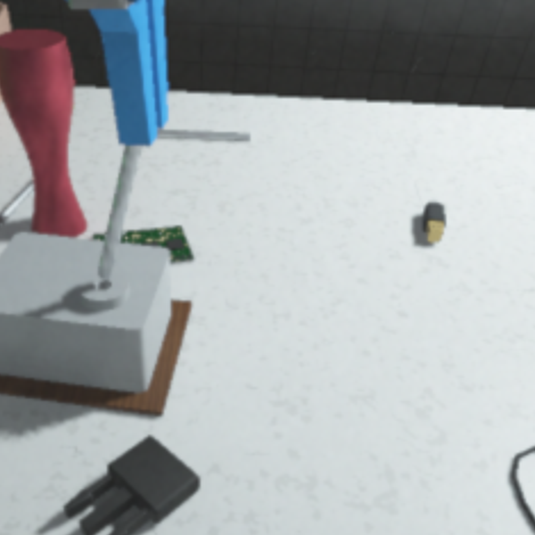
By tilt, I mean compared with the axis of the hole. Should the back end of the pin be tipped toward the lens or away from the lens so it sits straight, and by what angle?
Away from the lens, 8°

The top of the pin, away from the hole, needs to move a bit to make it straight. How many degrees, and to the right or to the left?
15° to the left

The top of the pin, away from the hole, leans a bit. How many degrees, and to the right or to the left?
15° to the right

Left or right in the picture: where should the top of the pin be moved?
Left
